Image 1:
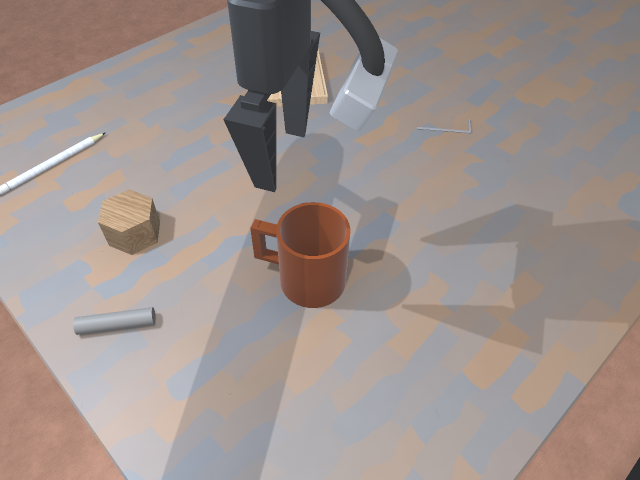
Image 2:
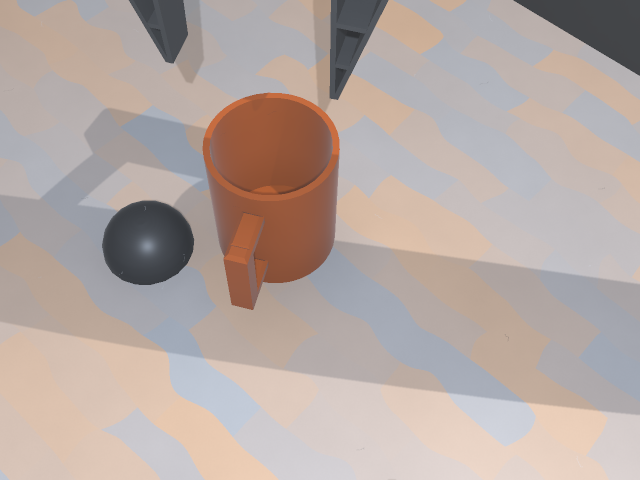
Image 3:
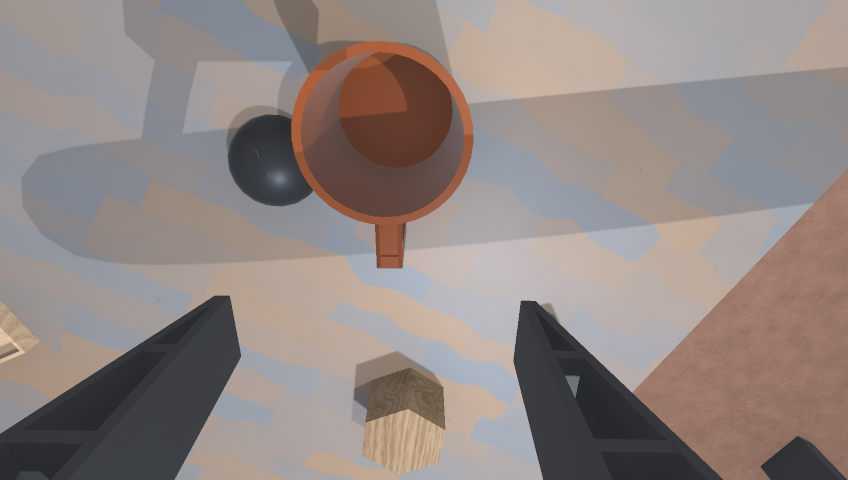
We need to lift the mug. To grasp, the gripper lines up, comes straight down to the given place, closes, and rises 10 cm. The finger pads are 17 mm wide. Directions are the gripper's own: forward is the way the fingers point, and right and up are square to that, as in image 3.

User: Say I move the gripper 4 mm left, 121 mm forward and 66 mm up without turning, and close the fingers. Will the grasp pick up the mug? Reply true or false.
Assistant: false

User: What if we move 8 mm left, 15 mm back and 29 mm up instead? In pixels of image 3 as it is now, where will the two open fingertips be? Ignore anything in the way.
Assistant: (126, 238) and (505, 245)

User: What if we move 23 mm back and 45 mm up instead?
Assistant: (117, 150) and (582, 159)
